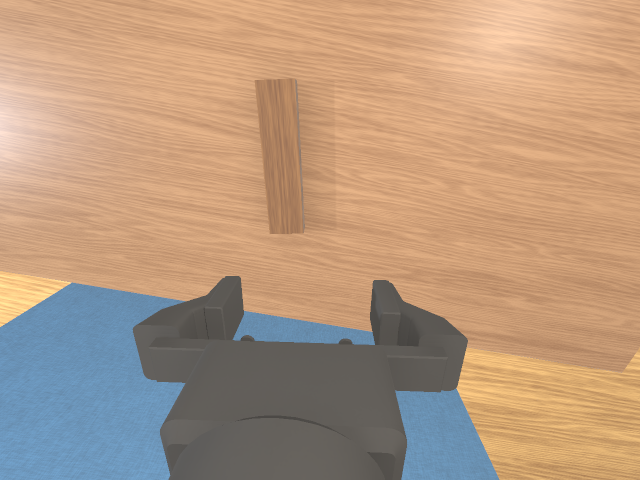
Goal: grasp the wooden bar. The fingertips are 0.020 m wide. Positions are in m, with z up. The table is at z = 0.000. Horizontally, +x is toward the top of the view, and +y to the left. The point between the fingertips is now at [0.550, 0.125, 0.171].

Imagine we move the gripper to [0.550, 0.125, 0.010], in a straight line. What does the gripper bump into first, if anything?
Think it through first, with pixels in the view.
Path of the gripper's tip: [306, 297] to [318, 210]
Height above the table: 0.171 m to 0.010 m
After 0.154 m, a finger hits the wooden bar at [278, 223].
Answer: The wooden bar

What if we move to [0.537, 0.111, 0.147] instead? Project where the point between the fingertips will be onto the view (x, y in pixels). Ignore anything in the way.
[332, 297]

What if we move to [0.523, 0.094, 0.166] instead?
[364, 337]

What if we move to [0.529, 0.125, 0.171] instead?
[307, 332]

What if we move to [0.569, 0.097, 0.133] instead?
[357, 237]
